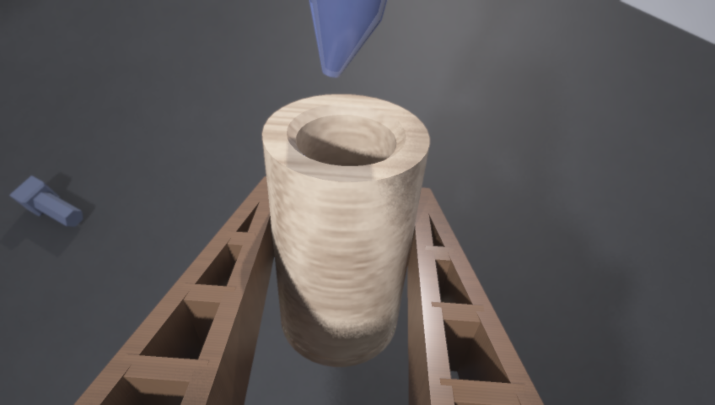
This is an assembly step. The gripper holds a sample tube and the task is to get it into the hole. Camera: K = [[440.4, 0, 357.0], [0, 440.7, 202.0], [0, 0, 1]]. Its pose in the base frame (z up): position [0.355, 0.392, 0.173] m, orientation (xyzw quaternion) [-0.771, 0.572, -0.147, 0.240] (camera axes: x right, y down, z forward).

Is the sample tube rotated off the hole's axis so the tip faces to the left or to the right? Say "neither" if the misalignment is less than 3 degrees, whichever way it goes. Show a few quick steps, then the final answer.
Tip at [331, 74]
10 mm back along its center line: [347, 4]
If it were straight, that would be at [332, 3]
The difference has a component of 15.0 px to the right
At about 7.3 px/mm, that's 15.0 / 7.3 = 2.1 mm
Its back end leans asin(2.1 / 10) = 12° that way, so its tip points to the left
So: left
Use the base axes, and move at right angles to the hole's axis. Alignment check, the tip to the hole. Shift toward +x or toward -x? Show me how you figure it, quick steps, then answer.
Move to the right ≈ 2.5 mm, along [0.31, -0.95, -0.10]
Move away from the viewer ≈ -9.4 mm, along [0.90, 0.32, -0.30]
x: 2.5 × 0.31 + -9.4 × 0.9 = -7.7 mm
So: -x
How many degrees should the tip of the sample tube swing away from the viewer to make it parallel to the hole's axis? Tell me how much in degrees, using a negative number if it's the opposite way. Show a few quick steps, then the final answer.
If it were straight, the sample tube would be seen about 66° from end-on
It's seen about 72° from end-on
Its back end leans 72 - 66 = 6° away from the viewer, so its tip points toward the viewer
So: 6
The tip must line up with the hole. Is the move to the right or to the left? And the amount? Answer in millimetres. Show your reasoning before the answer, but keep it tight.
Tip at [331, 74], hole at [346, 131]
Gap along the axis ≈ 4.4 mm
Pushed straight in, it lands at [330, 100]
Its miss has a component of 16.6 px to the left
Scale that way ≈ 6.72 px/mm
Offset = 16.6 / 6.72 = 2.5 mm
So: right, 2.5 mm
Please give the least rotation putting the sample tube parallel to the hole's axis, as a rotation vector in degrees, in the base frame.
[-9, -9, 3]
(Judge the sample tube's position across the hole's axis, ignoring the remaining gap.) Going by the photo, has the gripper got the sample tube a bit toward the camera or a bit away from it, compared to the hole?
A bit away from the camera, 9.4 mm.
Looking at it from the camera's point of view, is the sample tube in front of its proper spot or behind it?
behind
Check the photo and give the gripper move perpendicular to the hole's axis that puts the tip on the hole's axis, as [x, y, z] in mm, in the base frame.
[-7.6, -5.4, 2.6]
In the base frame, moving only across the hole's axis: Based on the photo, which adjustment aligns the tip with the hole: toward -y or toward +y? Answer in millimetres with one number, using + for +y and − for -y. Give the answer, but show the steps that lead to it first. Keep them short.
Move to the right ≈ 2.5 mm, along [0.31, -0.95, -0.10]
Move away from the viewer ≈ -9.4 mm, along [0.90, 0.32, -0.30]
y: 2.5 × -0.95 + -9.4 × 0.32 = -5.4 mm
So: -5.4
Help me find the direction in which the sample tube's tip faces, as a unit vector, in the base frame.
[-0.46, 0.16, -0.87]
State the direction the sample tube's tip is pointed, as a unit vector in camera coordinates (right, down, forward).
[-0.25, 0.81, 0.54]
